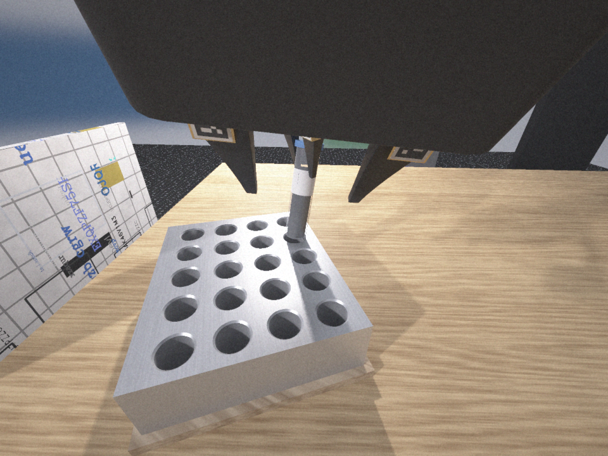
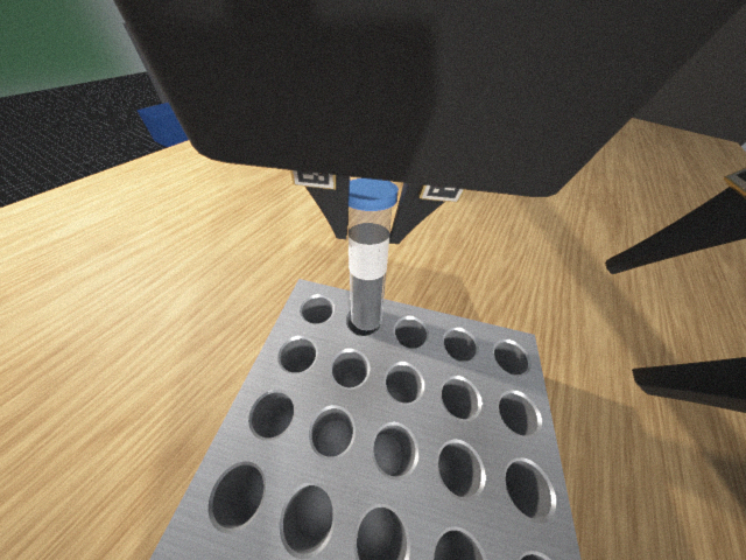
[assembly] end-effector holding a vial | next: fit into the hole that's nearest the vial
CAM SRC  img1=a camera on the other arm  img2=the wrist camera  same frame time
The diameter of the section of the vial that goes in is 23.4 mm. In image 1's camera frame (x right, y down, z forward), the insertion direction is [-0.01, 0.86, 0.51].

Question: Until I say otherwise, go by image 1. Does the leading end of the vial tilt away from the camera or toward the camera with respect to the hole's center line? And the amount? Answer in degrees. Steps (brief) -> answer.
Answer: If it were straight, the vial would be seen about 58° from end-on
It's seen about 65° from end-on
Its top leans 65 - 58 = 7° away from the camera, so its leading end points toward the camera
Answer: 7° toward
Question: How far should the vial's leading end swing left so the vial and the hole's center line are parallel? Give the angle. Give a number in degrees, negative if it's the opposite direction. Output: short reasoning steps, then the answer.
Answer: Leading end at (295, 235)
50 mm back along its center line: (302, 192)
If it were straight, that would be at (295, 193)
The difference has a component of 6.9 px right
At about 0.97 px/mm, that's 6.9 / 0.97 = 7.1 mm
Its top leans asin(7.1 / 50) = 8° that way, so its leading end points left
Answer: -8
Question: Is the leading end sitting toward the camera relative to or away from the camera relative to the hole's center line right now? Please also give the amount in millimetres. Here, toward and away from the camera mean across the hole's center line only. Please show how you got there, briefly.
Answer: Image 1: leading end at (295, 235), hole at (294, 236)
Image 2: leading end at (366, 318), hole at (363, 320)
Let g be the gap along the axis, d the offset away from image 1's camera, and s the offset to the right in image 1
s ≈ 1.1 mm
In image 1 it looks 1.5 mm out along the axis: 0.84 g + 0.54 d = 1.5
In image 2 it looks 2.3 mm across the axis (right is positive): -0.92 d + 0.4 s = 2.3
Solving: g = 3.1 mm, d = -2.0 mm
Answer: 2.0 mm toward
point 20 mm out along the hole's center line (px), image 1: (294, 221)
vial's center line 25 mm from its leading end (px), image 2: (367, 295)
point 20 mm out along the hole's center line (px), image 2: (365, 306)
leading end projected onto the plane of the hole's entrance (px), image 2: (366, 320)
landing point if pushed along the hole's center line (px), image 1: (295, 237)
